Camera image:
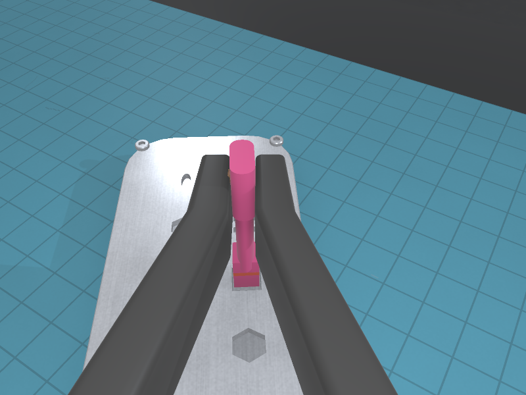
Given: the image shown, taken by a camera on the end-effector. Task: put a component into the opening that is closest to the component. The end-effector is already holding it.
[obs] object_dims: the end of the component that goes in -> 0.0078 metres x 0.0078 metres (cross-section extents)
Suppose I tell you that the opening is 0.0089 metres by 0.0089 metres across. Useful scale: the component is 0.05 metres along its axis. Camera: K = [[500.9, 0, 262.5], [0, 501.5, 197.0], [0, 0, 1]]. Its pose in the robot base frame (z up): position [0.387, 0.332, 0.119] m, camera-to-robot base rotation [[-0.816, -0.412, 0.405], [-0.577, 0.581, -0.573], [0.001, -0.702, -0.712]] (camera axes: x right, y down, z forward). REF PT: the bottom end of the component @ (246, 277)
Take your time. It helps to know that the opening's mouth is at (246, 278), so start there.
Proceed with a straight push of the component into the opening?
Yes. It's lined up and straight, so slide it straight in.
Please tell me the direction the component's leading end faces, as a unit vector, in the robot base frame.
[0.00, 0.00, -1.00]
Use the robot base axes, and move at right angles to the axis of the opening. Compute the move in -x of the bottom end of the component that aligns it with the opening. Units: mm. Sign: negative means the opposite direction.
0.1
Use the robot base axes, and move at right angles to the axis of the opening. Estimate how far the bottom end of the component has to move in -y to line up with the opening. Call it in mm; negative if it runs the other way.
-0.2
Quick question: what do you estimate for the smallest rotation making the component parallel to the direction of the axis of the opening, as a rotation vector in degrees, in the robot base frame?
[0, 0, 0]
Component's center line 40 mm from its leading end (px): (243, 185)
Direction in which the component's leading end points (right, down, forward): [0.00, 0.70, 0.71]
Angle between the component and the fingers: 90°
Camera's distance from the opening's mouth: 16.0 cm
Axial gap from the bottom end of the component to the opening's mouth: 0.3 mm
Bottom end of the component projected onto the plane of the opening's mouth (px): (246, 277)
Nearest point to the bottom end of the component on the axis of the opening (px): (246, 277)
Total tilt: 0°
